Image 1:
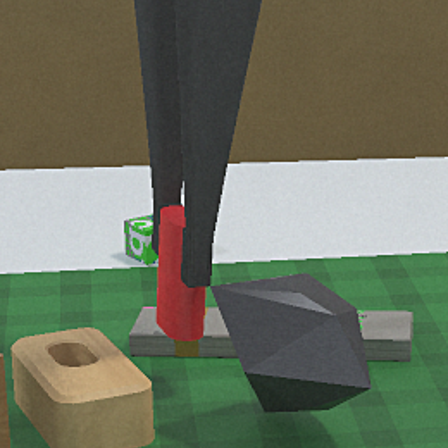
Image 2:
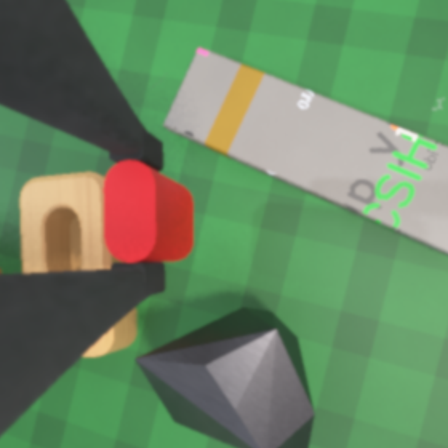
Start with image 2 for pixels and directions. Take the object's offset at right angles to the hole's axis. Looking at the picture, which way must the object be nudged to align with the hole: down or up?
Down
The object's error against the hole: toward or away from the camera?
Toward
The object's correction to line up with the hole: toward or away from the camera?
Away
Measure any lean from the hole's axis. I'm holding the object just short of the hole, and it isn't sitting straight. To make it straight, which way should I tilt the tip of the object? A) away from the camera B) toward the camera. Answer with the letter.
B
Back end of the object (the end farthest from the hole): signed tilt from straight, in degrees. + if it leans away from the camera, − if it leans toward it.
-4°
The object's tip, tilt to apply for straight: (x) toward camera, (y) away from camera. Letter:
x
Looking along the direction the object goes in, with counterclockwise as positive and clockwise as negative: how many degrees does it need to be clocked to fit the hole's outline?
2°
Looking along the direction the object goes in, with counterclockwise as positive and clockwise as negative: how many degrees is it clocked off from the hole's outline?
-2°
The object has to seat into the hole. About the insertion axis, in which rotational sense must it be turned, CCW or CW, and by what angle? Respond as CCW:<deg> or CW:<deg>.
CCW:2
